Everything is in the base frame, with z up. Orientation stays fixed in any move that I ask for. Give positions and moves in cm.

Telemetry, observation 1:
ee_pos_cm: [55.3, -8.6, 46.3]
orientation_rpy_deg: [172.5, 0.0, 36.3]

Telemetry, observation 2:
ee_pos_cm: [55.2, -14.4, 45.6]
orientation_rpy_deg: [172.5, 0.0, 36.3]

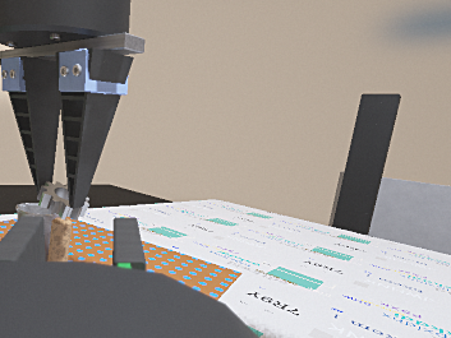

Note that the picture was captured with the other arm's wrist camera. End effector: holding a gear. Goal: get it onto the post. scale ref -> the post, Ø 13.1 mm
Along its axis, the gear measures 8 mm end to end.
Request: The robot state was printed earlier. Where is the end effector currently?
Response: [55.2, -14.4, 45.6]
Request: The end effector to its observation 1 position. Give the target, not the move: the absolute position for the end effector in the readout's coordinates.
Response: [55.3, -8.6, 46.3]
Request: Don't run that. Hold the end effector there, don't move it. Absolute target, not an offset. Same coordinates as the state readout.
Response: [55.2, -14.4, 45.6]
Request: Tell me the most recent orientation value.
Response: [172.5, 0.0, 36.3]
